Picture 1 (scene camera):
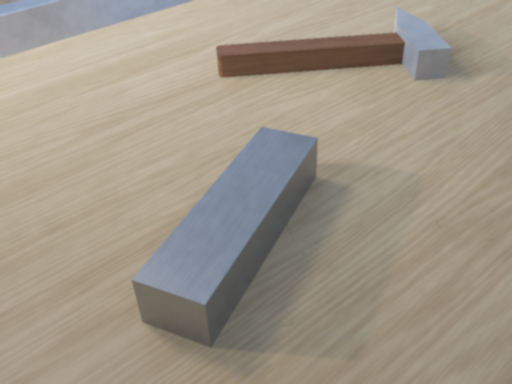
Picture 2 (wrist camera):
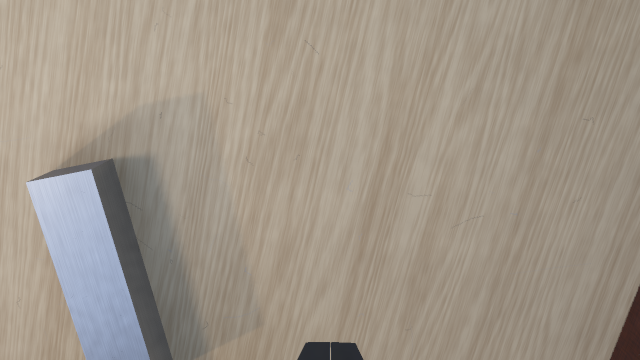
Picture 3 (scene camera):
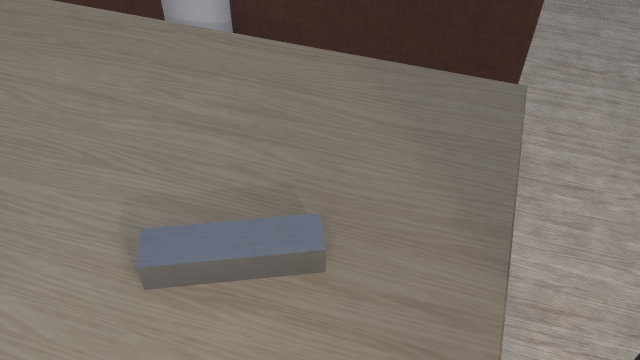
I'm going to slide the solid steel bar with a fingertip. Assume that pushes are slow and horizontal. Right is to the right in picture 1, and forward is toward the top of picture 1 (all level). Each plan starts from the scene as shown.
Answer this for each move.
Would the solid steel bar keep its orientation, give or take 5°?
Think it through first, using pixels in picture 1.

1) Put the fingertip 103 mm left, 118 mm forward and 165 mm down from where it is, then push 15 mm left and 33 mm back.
Center of mass: [240, 219]
Path: [303, 132] to [282, 161]
Looking along the push, its line passes 1 mm left of the center of mass.
That leaves almost no lever to turn it.
Answer: Yes.

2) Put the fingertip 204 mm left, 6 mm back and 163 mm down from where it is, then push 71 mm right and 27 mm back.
Center of mass: [240, 219]
Path: [113, 266] to [258, 305]
Looking along the push, its line passes 57 mm right of the center of mass.
Pushing on the right turns it counterclockwise.
Answer: No.

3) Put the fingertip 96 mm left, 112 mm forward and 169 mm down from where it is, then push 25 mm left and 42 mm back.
Center of mass: [240, 219]
Path: [314, 142] to [278, 180]
Looking along the push, its line passes 1 mm right of the center of mass.
That leaves almost no lever to turn it.
Answer: Yes.
